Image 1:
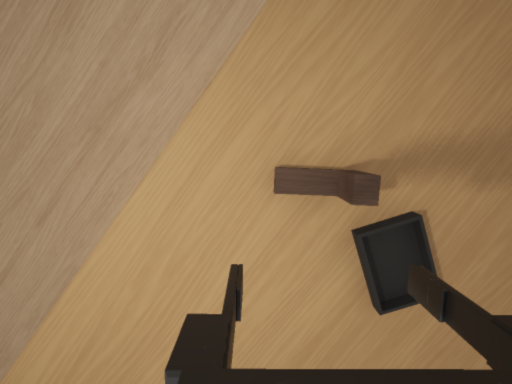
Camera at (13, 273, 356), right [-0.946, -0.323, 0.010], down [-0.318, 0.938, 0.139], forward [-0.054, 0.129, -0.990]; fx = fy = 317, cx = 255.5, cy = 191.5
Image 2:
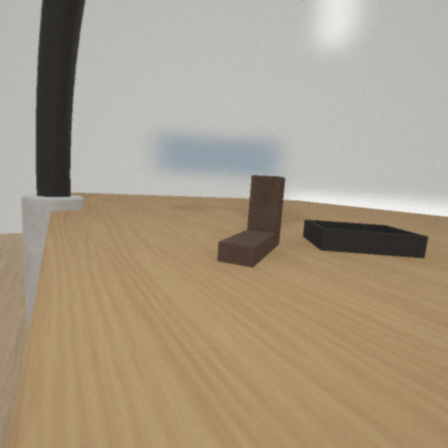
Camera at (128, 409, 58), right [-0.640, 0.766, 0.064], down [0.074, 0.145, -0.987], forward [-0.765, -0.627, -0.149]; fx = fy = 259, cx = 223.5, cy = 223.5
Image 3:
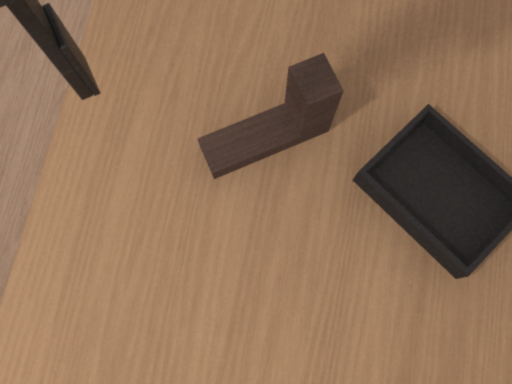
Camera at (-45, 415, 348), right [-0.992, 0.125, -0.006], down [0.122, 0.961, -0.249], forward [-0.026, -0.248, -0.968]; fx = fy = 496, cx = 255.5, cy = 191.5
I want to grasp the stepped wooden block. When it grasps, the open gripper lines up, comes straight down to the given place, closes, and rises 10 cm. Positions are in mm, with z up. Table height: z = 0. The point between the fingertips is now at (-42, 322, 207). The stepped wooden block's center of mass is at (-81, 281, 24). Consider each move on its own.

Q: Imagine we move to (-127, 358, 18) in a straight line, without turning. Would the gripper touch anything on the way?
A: No.

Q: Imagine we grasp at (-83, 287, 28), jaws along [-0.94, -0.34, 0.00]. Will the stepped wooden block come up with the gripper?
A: Yes

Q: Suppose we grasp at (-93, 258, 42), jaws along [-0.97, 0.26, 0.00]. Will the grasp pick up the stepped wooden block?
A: No.

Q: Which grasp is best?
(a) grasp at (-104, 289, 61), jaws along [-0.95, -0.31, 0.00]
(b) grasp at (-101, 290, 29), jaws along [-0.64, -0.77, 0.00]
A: (a)

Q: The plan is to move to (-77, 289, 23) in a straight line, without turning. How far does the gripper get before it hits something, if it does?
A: About 143 mm

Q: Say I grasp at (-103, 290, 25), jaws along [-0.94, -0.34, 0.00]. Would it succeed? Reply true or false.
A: true

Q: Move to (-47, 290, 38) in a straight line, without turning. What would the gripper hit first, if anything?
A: The stepped wooden block

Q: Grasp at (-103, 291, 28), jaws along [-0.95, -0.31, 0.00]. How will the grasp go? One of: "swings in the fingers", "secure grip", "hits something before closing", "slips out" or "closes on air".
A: secure grip

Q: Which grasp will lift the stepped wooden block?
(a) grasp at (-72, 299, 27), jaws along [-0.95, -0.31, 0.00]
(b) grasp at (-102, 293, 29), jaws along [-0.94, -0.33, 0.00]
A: (b)

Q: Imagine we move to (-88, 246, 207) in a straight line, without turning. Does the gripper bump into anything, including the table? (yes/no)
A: no
